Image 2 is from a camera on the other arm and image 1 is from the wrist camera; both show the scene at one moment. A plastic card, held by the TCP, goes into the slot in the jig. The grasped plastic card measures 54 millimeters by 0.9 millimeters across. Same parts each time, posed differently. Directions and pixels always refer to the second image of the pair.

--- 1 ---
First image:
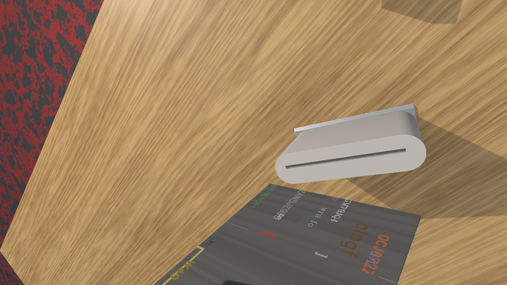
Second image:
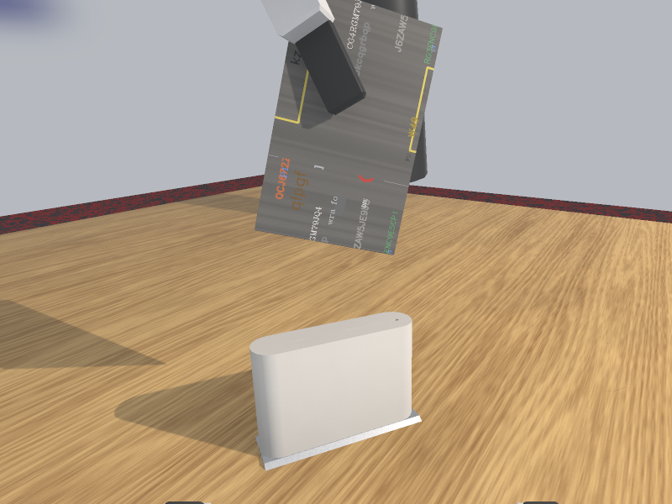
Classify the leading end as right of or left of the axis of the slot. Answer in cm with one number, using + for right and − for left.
-0.26

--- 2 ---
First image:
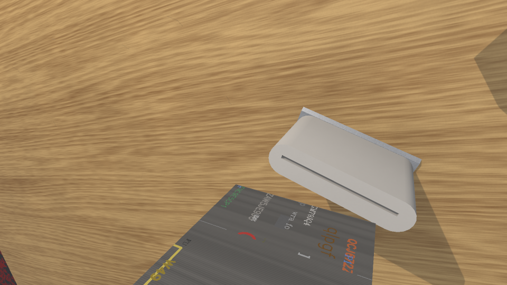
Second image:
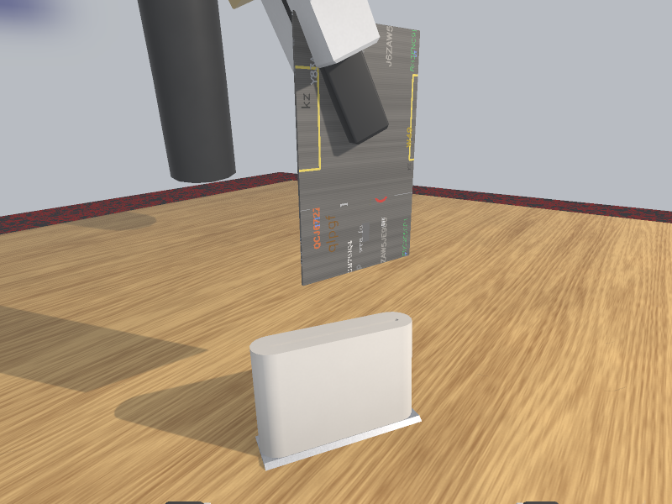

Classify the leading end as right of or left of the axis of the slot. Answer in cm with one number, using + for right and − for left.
+0.99
